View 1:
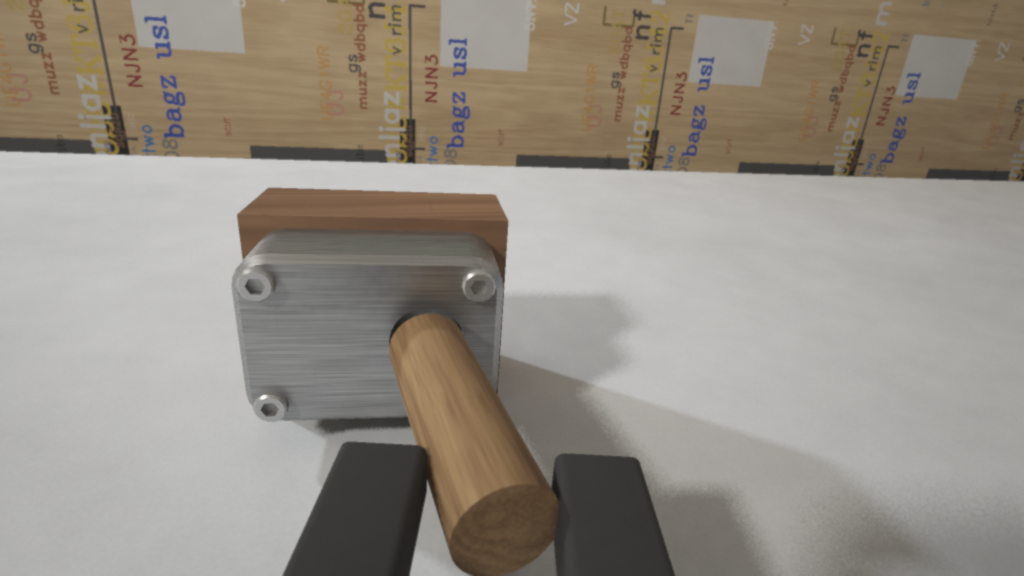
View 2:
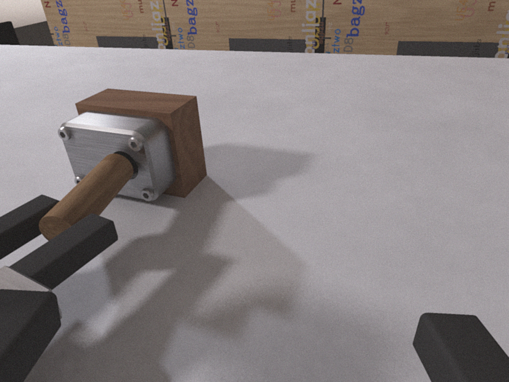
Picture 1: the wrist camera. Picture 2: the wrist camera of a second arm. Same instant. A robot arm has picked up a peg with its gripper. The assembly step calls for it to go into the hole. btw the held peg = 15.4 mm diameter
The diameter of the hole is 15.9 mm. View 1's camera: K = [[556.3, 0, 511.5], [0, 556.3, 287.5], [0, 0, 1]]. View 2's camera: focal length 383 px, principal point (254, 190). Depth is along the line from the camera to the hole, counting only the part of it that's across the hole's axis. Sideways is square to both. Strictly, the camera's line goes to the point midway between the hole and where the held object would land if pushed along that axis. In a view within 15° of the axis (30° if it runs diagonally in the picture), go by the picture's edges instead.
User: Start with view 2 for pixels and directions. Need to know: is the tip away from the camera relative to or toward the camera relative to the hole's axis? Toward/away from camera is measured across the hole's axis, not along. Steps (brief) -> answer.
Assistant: View 2: tip at (118, 167), hole at (124, 165)
View 1: tip at (426, 347), hole at (426, 342)
Let g be the gap along the axis, d the offset away from view 2's camera, and s the offset downward in view 2
s ≈ -1.0 mm
In view 2 it looks 3.0 mm out along the axis: 0.76 g + 0.65 d = 3.0
In view 1 it looks -0.1 mm across the axis (right is positive): -0.82 d + 0.57 s = -0.1
Solving: g = 4.4 mm, d = -0.6 mm
=> Toward

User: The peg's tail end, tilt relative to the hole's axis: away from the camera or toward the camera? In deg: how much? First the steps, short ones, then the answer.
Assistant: If it were straight, the peg would be seen about 50° from end-on
It's seen about 41° from end-on
Its tail end leans 50 - 41 = 9° toward the camera, so its tip points away from the camera
=> Toward, 9°

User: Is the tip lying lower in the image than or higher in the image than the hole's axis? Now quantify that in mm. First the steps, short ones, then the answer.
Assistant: Tip at (118, 167), hole at (124, 165)
Gap along the axis ≈ 4.5 mm
Pushed straight in, it lands at (124, 163)
Its miss has a component of 2.1 px up in the image
Scale that way ≈ 2.08 px/mm
Offset = 2.1 / 2.08 = 1.0 mm
=> Higher, 1.0 mm

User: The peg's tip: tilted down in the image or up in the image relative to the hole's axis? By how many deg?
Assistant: Up, 7°
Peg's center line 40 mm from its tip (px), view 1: (484, 480)
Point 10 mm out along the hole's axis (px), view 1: (427, 366)
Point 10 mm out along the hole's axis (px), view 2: (111, 175)
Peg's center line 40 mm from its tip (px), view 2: (72, 216)
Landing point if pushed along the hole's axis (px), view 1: (426, 337)
